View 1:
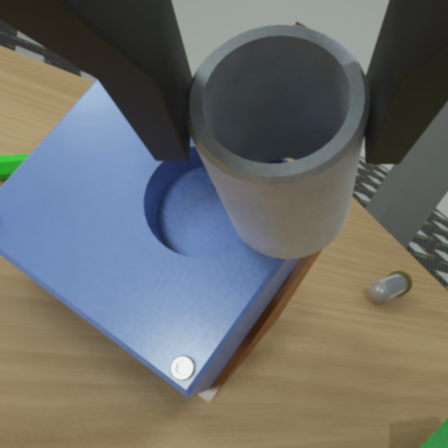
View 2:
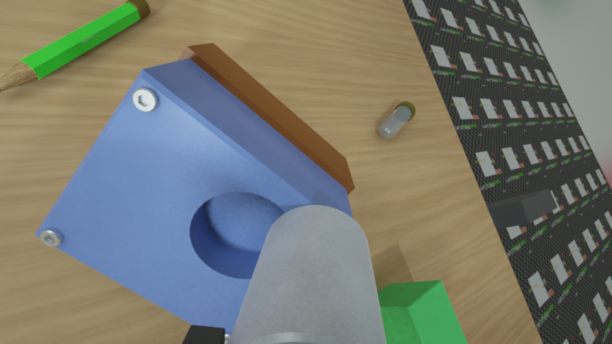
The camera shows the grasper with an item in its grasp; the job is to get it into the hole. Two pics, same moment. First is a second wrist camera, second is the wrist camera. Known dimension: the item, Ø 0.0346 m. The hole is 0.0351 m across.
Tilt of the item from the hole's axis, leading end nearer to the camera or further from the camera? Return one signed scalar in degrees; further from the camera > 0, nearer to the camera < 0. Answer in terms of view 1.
-3
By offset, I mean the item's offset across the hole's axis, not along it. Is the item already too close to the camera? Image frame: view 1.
Yes
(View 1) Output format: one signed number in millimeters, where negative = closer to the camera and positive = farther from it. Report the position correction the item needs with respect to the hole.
5
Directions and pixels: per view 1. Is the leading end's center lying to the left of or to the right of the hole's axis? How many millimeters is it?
24 mm right
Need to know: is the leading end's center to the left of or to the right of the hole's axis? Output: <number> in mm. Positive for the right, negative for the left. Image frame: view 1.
24
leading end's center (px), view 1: [288, 201]
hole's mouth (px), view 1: [203, 199]
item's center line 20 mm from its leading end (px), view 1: [284, 169]
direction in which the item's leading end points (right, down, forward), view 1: [0.09, 0.29, 0.95]
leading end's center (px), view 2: [316, 251]
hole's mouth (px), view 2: [242, 238]
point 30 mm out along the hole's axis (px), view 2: [220, 311]
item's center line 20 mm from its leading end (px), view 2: [312, 294]
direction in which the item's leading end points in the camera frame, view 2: [0.08, -0.35, 0.93]
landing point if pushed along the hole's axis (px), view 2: [316, 248]
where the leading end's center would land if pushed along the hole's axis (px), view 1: [288, 203]
